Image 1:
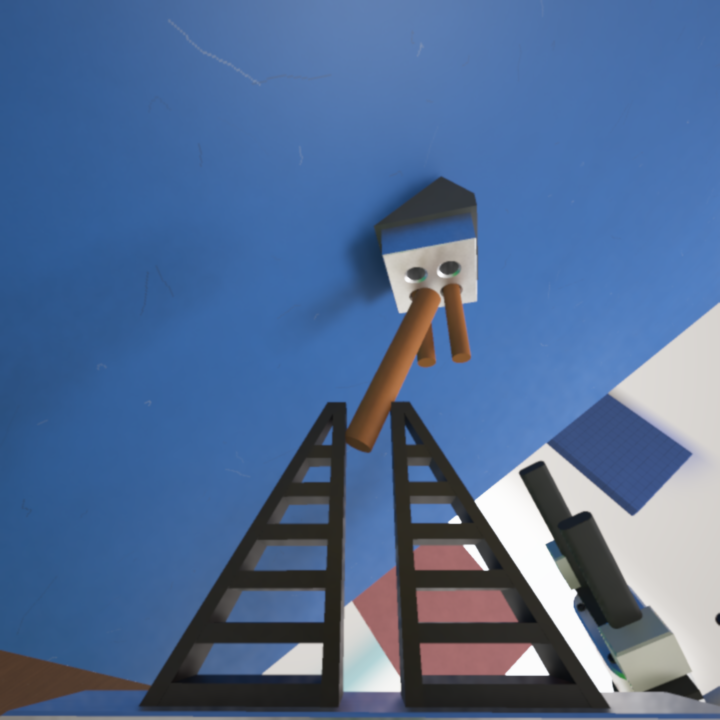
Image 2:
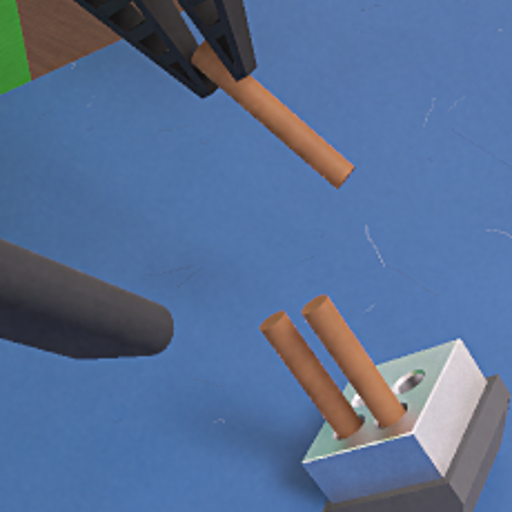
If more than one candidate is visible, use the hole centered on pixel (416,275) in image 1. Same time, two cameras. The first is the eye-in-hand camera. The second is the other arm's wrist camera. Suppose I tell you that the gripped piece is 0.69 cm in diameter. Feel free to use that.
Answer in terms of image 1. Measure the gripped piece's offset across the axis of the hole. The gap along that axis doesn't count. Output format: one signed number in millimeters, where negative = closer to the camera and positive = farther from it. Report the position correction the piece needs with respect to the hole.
35
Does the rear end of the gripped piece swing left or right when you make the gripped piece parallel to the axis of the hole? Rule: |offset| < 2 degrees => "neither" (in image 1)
right
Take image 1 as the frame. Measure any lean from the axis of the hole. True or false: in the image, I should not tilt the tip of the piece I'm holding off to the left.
False
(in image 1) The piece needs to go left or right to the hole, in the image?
Left
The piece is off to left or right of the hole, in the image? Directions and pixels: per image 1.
Right
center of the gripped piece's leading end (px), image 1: [428, 296]
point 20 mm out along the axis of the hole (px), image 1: [419, 316]
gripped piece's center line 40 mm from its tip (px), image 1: [366, 423]
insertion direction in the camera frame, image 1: [0.00, -0.85, 0.52]
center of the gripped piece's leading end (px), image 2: [346, 178]
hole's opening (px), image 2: [367, 394]
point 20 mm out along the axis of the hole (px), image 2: [323, 330]
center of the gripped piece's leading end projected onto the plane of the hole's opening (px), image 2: [427, 308]
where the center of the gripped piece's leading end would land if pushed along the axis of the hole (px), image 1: [417, 199]
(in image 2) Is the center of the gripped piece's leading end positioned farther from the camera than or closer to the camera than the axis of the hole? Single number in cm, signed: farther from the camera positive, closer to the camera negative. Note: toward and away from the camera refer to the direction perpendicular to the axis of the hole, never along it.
2.4
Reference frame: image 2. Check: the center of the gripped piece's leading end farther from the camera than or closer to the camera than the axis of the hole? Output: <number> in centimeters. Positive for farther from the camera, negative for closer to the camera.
2.4
